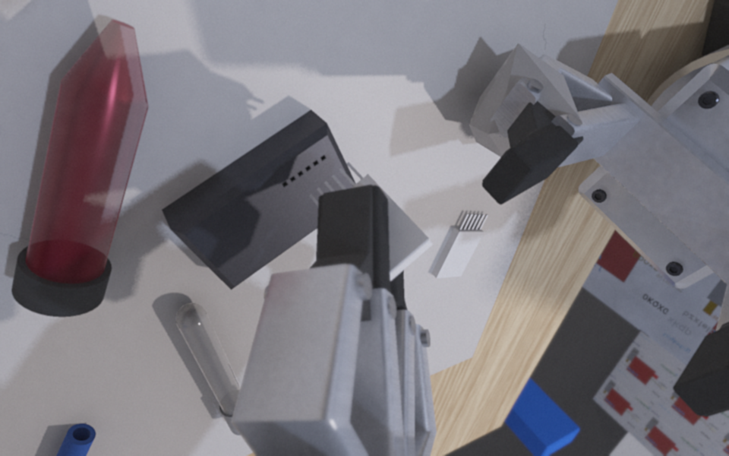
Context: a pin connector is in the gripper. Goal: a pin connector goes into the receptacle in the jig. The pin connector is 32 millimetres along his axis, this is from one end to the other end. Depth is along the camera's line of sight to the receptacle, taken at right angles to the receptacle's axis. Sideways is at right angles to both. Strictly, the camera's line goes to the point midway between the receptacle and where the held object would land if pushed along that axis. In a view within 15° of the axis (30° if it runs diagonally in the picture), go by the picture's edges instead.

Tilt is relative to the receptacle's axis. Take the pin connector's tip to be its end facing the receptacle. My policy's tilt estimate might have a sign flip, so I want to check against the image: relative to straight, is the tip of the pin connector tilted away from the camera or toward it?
The tip is tilted toward the camera.
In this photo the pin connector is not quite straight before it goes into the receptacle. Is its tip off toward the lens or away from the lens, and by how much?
Toward the lens, 10°
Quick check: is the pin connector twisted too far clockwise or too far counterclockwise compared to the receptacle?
counterclockwise
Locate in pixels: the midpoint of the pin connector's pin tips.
[329, 179]
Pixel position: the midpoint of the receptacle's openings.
[304, 171]
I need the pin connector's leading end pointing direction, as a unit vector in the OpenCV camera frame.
[-0.55, -0.65, 0.52]
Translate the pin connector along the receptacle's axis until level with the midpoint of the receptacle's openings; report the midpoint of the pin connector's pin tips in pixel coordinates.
[313, 163]
